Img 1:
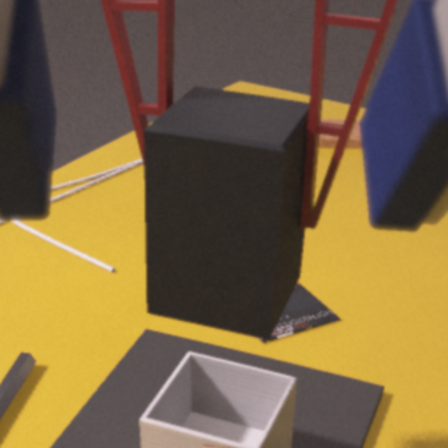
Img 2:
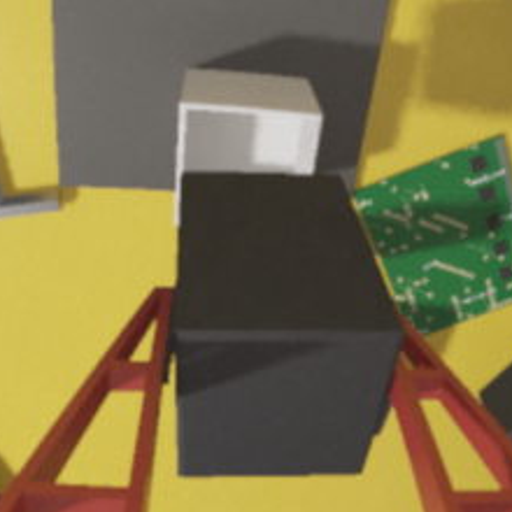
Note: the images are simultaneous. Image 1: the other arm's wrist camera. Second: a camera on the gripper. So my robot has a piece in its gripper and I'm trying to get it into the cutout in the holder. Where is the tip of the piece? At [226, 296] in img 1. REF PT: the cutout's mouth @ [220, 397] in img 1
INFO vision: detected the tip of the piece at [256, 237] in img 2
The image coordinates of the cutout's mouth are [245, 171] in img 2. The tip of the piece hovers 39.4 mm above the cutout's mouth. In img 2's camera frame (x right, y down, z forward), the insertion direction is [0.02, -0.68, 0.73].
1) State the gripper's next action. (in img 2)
Turn the piece 3.0 degrees clockwise, as seen from its rear end. Move the piece 1.3 mm left. Then push it straight in.
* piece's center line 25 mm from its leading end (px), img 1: [229, 224]
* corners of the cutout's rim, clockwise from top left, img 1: [190, 354], [291, 378], [255, 447], [145, 417]
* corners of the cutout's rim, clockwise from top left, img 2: [185, 108], [317, 119], [298, 229], [179, 221]
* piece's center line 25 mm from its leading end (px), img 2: [265, 298]
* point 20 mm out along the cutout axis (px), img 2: [248, 202]
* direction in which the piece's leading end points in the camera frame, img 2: [-0.01, -0.68, 0.73]
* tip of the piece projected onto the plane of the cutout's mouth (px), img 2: [249, 170]
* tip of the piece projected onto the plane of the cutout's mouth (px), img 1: [224, 397]
